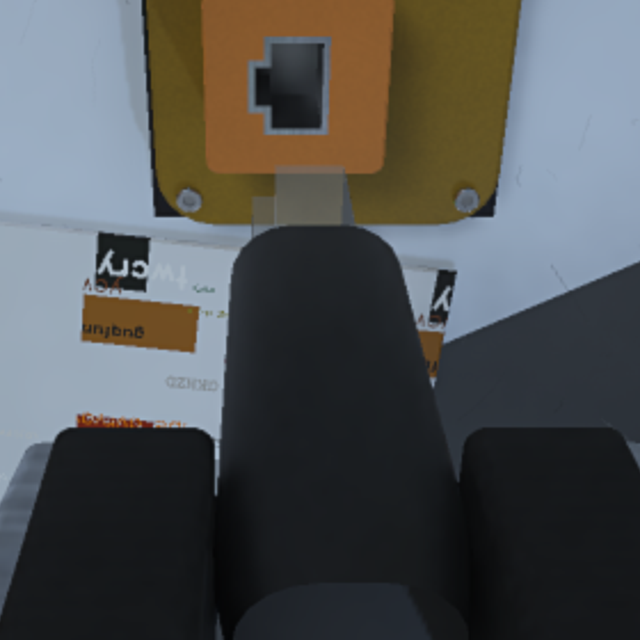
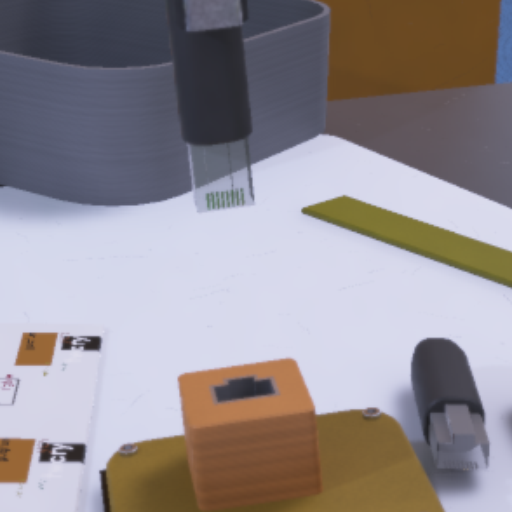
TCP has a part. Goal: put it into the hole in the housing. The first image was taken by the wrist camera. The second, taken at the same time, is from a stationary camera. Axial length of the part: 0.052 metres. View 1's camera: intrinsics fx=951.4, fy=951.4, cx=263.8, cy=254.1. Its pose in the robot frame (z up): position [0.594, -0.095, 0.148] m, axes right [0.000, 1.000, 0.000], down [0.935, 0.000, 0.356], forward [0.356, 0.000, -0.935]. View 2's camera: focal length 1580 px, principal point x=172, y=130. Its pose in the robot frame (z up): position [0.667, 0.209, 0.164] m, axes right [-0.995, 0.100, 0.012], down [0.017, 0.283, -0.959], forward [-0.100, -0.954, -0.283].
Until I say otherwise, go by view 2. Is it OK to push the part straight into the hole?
Yes. It's lined up and straight, so slide it straight in.
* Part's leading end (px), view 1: x=308, y=218
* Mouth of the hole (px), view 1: x=296, y=87
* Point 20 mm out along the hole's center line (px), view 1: x=301, y=139
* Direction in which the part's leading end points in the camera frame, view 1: [0.00, -0.47, 0.88]
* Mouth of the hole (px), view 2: x=244, y=390
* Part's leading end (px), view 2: x=224, y=204
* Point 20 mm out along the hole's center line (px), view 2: x=234, y=303
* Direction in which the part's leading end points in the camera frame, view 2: [0.11, 0.95, 0.29]
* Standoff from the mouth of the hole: 42 mm
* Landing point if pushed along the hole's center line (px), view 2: x=244, y=390
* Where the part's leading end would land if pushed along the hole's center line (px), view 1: x=296, y=86
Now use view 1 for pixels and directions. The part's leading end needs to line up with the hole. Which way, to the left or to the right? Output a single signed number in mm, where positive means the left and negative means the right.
0
